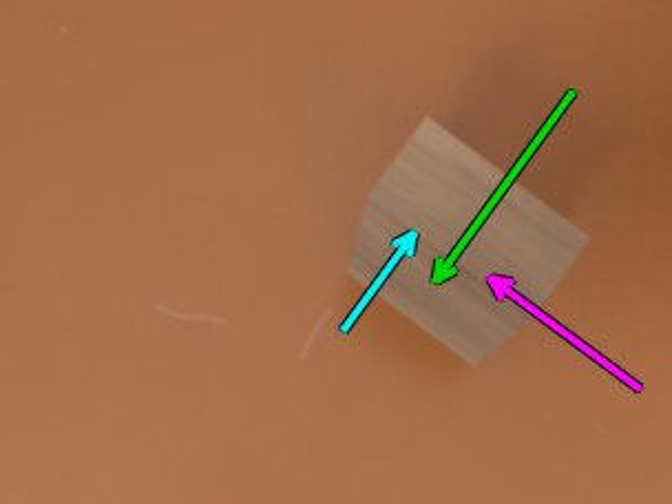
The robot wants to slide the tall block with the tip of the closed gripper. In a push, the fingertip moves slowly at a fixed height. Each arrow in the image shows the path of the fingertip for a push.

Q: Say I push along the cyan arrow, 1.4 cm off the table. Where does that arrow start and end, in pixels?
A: From (344, 329) to (413, 234)

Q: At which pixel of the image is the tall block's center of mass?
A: (453, 256)

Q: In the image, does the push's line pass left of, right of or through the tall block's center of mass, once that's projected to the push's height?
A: Left of it

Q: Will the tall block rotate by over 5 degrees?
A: Yes.
